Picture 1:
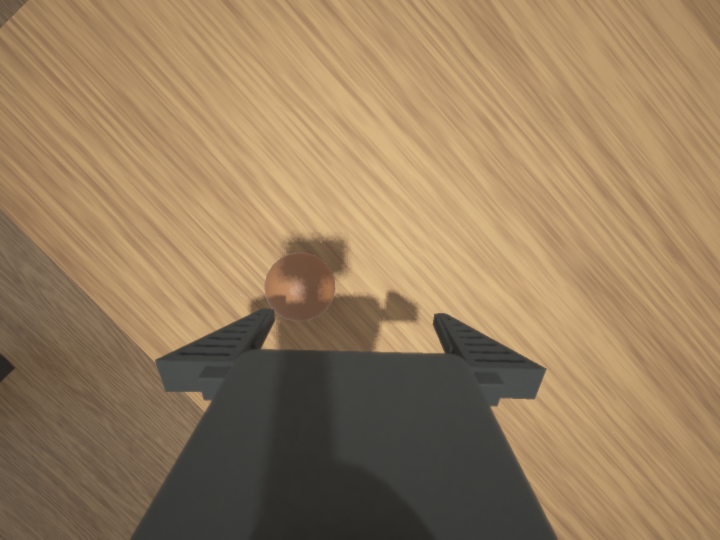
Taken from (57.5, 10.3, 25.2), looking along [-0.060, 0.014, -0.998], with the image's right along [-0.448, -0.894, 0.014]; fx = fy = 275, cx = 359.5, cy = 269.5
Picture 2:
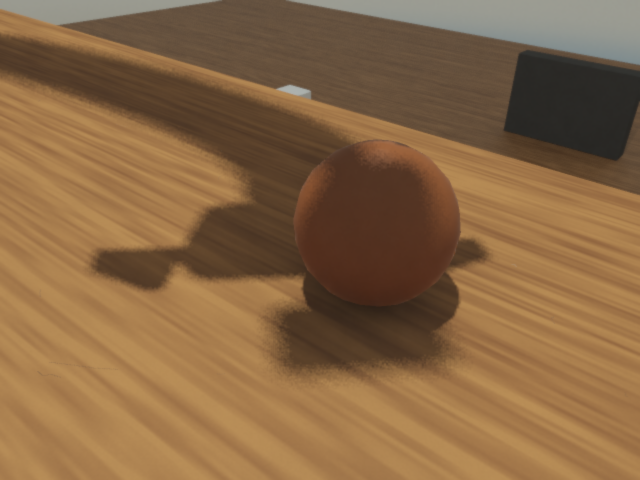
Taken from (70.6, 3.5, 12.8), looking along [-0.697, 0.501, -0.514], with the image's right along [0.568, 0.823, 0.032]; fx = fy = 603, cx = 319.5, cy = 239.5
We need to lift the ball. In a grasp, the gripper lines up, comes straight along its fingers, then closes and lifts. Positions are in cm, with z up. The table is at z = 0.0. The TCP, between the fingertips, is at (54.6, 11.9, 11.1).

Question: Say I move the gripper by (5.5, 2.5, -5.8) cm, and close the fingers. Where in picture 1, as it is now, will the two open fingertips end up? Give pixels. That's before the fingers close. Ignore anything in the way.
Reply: (231, 244) and (346, 248)

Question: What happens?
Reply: The fingers miss it, and close on air.

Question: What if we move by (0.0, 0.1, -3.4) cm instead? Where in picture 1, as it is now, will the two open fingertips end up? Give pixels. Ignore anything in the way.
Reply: (288, 303) and (416, 307)

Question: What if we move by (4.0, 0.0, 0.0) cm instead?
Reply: (237, 244) and (399, 249)

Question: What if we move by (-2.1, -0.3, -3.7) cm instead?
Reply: (310, 327) and (435, 330)

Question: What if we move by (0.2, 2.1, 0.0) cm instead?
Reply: (236, 329) and (394, 333)
